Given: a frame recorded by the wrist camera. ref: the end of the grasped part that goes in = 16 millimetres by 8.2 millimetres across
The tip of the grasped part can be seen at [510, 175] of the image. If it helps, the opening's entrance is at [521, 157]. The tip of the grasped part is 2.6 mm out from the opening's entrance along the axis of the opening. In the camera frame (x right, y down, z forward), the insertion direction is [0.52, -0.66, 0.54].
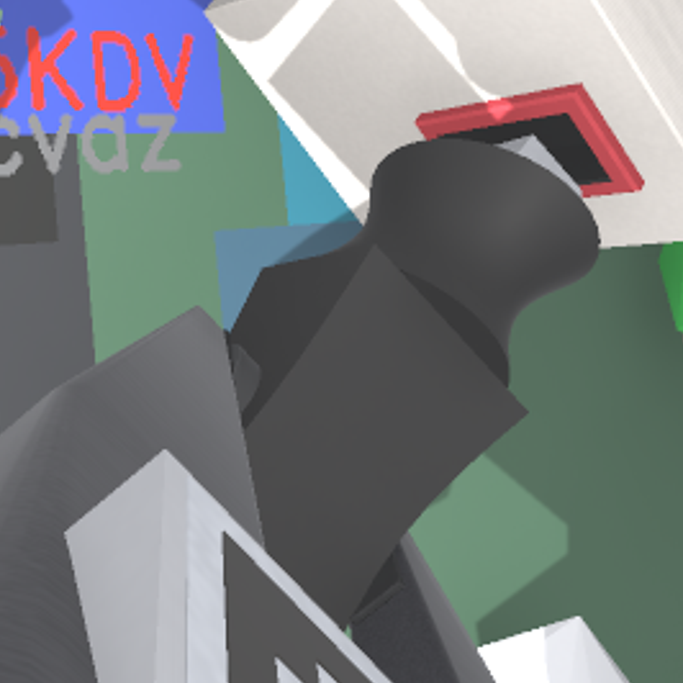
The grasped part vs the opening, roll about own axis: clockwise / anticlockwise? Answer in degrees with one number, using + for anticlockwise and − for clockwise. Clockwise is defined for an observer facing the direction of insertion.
12
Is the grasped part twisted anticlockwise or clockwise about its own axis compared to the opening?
Anticlockwise
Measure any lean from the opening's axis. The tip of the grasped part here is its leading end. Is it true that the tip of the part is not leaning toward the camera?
No
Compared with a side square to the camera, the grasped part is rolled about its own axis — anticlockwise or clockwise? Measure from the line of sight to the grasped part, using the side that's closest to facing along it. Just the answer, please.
Clockwise
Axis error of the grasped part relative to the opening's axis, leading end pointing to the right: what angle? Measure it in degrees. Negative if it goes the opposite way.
6
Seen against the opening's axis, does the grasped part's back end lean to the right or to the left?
Left
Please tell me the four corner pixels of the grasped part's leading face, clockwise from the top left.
[444, 160], [533, 134], [582, 190], [490, 211]
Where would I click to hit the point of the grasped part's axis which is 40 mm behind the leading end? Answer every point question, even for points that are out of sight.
[286, 468]
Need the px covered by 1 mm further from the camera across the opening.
6.1
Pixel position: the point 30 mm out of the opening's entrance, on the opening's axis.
[394, 371]
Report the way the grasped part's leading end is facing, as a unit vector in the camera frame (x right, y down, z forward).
[0.61, -0.67, 0.42]
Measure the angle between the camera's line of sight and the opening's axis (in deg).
51 degrees
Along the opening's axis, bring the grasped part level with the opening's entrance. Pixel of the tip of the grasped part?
[520, 158]
